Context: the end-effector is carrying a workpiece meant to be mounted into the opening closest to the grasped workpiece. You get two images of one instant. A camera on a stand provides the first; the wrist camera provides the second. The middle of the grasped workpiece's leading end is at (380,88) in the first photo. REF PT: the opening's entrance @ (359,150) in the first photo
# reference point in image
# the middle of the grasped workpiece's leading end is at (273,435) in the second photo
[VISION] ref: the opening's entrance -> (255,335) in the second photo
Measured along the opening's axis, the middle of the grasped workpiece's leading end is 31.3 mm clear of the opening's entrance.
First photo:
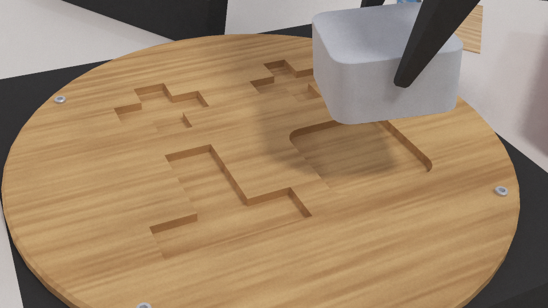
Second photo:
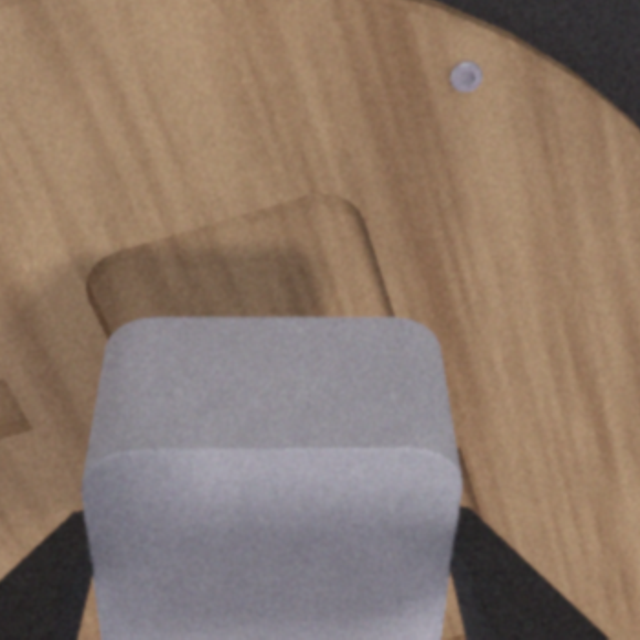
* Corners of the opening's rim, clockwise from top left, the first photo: (282,132), (375,109), (440,169), (339,199)
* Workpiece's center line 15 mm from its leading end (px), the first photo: (382,53)
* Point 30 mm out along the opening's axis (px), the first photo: (368,89)
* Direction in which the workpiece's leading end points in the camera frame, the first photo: [0.06, 0.82, 0.57]
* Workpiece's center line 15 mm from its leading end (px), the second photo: (273,515)
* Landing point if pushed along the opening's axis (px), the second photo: (264,313)
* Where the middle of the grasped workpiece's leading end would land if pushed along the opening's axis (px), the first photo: (370,151)

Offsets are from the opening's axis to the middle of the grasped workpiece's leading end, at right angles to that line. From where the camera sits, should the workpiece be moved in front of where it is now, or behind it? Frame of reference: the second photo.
behind

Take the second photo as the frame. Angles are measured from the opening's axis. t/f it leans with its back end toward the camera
false

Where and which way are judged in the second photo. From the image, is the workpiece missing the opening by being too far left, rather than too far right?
No

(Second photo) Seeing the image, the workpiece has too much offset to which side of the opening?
The right

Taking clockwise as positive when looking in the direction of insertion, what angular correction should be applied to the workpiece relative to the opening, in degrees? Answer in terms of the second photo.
-17°

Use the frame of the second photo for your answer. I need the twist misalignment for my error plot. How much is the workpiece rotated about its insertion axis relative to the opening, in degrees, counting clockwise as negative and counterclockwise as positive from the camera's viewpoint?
-17°

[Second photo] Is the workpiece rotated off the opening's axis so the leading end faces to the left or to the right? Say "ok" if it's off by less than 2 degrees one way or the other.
Right

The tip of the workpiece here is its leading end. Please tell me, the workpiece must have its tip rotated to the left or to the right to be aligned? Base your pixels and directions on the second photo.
To the left.

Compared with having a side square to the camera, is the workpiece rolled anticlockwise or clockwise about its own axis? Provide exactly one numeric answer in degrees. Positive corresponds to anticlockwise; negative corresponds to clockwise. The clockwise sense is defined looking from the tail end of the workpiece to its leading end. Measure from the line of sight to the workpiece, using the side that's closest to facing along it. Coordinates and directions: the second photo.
0
